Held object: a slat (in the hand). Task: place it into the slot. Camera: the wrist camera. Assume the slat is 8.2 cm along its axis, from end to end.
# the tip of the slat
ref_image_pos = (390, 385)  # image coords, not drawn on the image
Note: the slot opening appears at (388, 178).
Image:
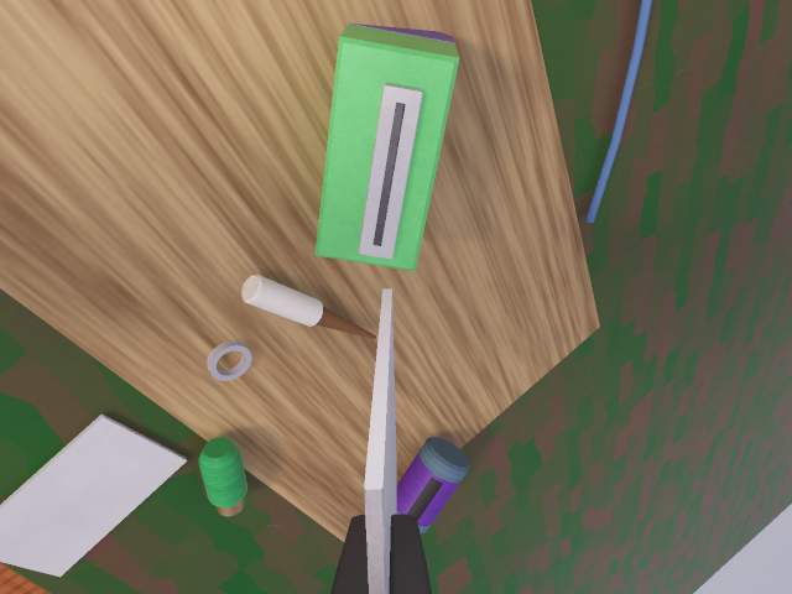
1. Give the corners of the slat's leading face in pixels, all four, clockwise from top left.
(382, 288), (392, 288), (396, 471), (388, 472)

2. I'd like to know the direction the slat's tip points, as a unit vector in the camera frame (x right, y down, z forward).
[0.01, -0.32, 0.95]

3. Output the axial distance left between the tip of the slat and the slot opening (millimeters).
87.0 mm

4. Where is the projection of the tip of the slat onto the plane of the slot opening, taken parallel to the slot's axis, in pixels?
(398, 244)

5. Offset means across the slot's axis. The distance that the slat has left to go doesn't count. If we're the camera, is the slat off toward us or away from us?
away from us

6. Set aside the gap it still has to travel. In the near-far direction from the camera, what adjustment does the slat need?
Move it nearer the camera.

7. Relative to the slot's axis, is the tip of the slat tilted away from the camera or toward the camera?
Away

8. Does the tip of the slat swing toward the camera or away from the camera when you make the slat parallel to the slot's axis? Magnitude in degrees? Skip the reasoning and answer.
Toward, 11.4 degrees

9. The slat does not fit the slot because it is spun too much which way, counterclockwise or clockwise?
counterclockwise

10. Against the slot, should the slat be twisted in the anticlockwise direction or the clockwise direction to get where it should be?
clockwise
